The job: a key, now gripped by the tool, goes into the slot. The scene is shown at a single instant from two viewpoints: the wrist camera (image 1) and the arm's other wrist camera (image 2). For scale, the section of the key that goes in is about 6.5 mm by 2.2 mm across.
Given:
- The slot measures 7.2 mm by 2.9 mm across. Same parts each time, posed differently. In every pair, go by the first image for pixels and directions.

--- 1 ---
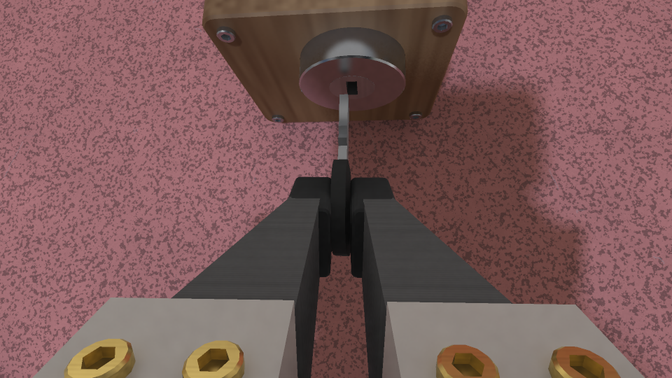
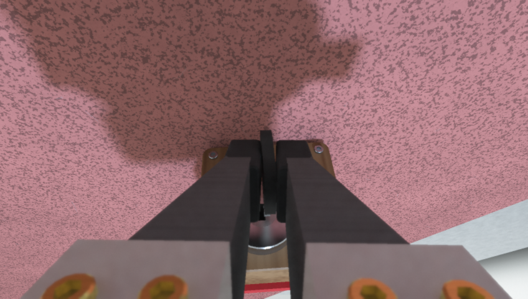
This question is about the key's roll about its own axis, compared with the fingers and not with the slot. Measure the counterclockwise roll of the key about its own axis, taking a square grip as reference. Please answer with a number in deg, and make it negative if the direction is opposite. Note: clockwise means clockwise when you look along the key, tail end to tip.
5
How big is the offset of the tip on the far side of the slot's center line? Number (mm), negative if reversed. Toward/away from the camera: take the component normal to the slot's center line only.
-2.4
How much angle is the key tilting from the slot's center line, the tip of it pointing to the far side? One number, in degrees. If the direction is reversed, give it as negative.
0
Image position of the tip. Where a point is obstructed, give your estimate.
(344, 96)

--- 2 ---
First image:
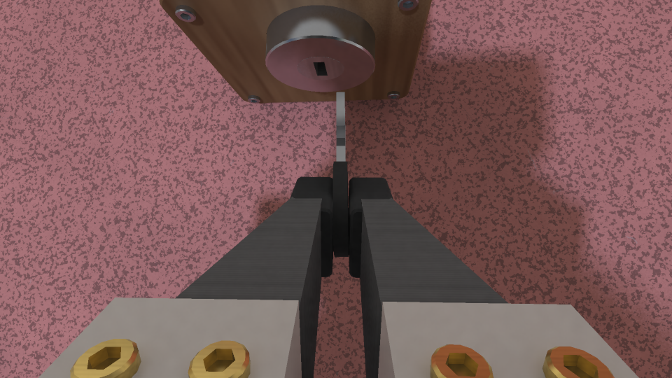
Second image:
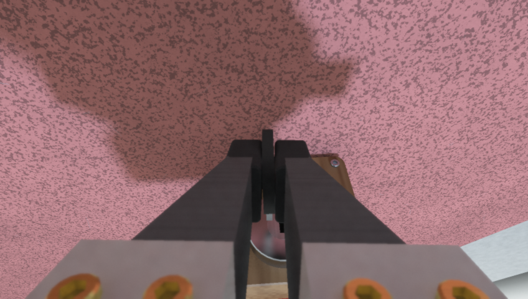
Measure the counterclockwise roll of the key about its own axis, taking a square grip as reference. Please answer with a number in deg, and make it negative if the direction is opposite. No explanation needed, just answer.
1
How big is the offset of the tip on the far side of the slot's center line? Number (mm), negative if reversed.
-1.3
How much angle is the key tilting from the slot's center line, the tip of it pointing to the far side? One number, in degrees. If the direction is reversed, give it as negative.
0
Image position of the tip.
(340, 93)
